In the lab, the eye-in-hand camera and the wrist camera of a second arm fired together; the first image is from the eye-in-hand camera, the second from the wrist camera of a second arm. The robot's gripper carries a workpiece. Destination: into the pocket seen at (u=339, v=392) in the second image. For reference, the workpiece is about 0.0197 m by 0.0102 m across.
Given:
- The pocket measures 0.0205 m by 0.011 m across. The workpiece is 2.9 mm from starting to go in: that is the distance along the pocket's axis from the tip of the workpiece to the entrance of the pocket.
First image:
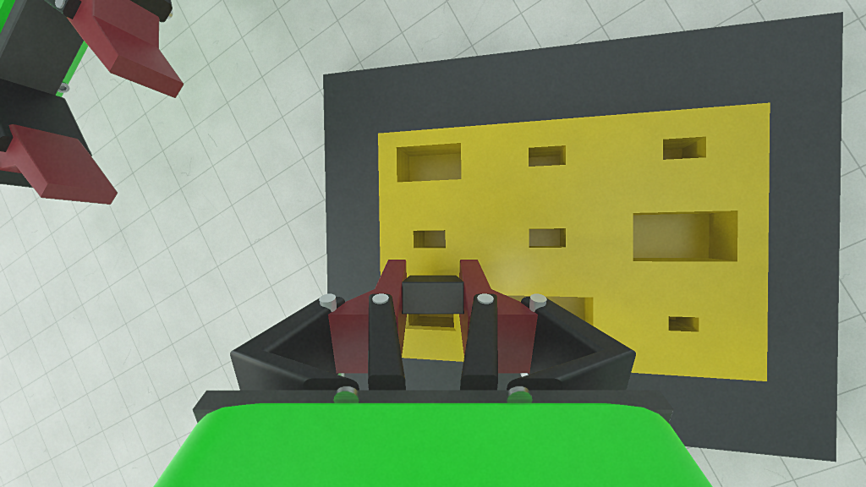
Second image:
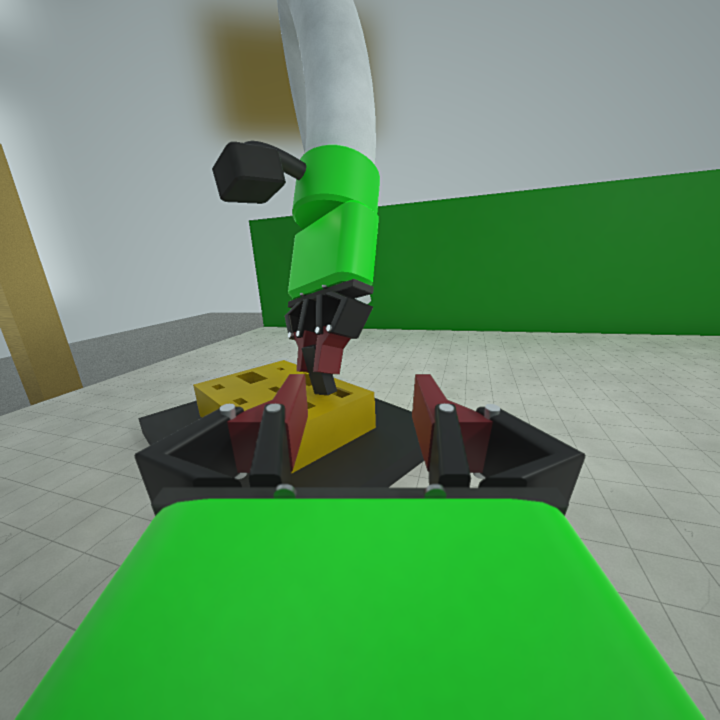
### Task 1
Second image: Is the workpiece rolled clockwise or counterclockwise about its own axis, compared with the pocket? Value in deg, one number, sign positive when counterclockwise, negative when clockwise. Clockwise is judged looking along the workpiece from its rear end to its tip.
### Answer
0

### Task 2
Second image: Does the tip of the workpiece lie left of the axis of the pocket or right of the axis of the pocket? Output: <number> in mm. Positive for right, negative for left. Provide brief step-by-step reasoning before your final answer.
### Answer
Tip at x=325, y=392, pocket at x=339, y=392
Gap along the axis ≈ 2.9 mm
Pushed straight in, it lands at x=326, y=396
Its miss has a component of 13.4 px left
Scale that way ≈ 1.18 px/mm
Offset = 13.4 / 1.18 = 11.4 mm
So: -11.4

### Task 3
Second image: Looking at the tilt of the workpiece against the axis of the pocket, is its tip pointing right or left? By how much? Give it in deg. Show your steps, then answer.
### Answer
Tip at x=325, y=392
30 mm back along its center line: x=316, y=358
If it were straight, that would be at x=322, y=358
The difference has a component of 6.7 px left
At about 1.24 px/mm, that's 6.7 / 1.24 = 5.4 mm
Its rear end leans asin(5.4 / 30) = 10° that way, so its tip points right
So: 10° right

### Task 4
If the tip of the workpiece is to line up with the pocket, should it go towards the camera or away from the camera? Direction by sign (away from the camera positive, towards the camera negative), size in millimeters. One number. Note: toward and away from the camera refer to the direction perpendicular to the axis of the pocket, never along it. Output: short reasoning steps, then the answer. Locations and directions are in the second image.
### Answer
The second image: tip at x=325, y=392, pocket at x=339, y=392
The first image: tip at x=432, y=287, pocket at x=430, y=314
Let g be the gap along the axis, d the offset away from the second image's camera, and s the offset to the right in the second image
s ≈ -11.3 mm
In the second image it looks 0.2 mm out along the axis: 0.92 g + 0.39 d + 0.01 s = 0.2
In the first image it looks -7.7 mm across the axis (down is positive): 0.99 d + 0.16 s = -7.7
Solving: g = 2.9 mm, d = -6.0 mm
So: +6.0

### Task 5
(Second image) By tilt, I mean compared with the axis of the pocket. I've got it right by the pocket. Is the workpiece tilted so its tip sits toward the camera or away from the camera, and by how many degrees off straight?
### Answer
Tip toward the camera, 8°

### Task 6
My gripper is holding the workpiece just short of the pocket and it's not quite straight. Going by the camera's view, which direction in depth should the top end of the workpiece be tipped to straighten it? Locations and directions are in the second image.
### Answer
Toward the camera
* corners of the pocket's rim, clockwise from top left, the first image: x=407, y=301, x=453, y=302, x=453, y=328, x=407, y=326
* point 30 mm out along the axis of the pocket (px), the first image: x=411, y=333
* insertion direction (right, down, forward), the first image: [0.22, -0.03, 0.98]
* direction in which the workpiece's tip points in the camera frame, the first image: [0.00, 0.03, 1.00]
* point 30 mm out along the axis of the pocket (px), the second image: x=336, y=358
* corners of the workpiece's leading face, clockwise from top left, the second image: x=315, y=394, x=323, y=390, x=336, y=391, x=327, y=395
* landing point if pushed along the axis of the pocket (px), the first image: x=434, y=286
